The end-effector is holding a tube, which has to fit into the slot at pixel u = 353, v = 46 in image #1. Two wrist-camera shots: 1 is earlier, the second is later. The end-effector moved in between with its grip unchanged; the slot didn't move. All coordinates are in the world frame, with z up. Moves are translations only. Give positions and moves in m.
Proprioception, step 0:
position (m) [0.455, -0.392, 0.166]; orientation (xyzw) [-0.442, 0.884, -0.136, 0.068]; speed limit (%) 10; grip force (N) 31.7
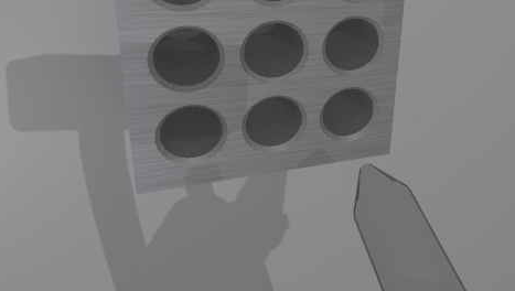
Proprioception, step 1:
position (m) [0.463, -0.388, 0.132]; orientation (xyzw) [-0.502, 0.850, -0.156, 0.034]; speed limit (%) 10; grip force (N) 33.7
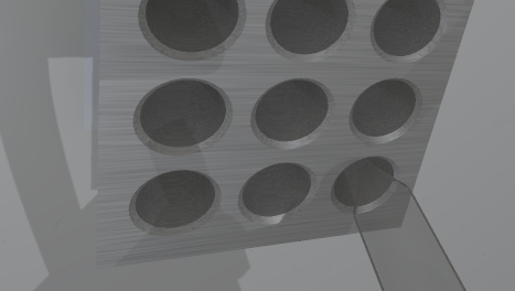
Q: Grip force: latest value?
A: 33.7 N
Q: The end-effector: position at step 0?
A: [0.455, -0.392, 0.166]
